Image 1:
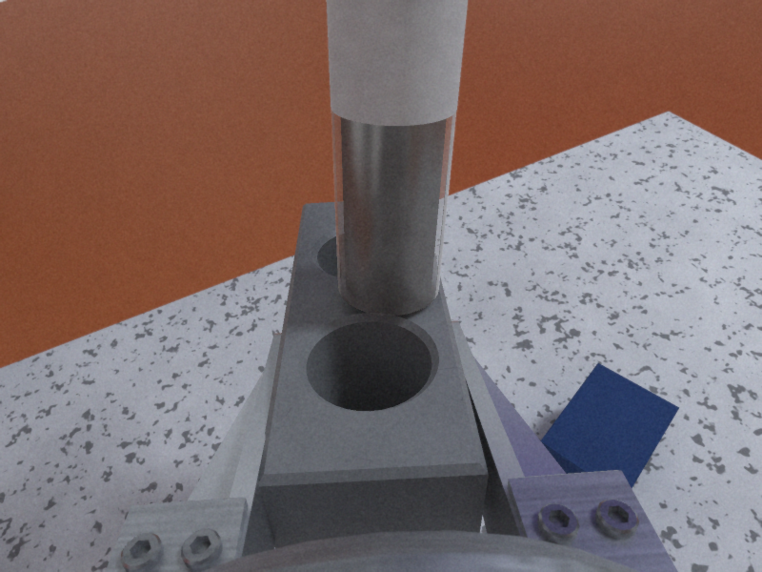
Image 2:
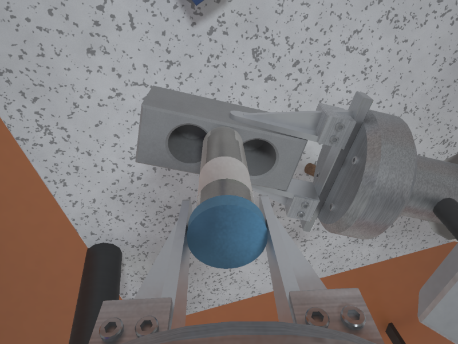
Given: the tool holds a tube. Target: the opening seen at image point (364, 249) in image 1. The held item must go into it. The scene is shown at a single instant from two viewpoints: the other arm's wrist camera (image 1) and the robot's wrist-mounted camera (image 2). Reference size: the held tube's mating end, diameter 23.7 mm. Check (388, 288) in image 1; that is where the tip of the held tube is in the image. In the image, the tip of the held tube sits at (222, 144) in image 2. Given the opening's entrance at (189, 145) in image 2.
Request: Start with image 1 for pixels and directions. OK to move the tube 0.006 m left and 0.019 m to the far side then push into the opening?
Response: No. Tilt the tube's rear end 3 degrees left, pivoting on its tip. Then make that move, and slide it straight in.
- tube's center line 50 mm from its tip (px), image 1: (394, 60)
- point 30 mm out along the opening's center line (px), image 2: (185, 171)
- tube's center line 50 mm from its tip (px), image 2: (224, 187)
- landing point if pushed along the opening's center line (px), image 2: (222, 144)
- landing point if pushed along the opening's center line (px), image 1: (388, 290)
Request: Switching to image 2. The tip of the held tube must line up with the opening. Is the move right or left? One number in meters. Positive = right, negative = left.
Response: -0.020
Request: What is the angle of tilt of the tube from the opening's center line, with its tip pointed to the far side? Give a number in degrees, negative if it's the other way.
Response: 3
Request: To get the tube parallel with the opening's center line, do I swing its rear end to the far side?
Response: yes
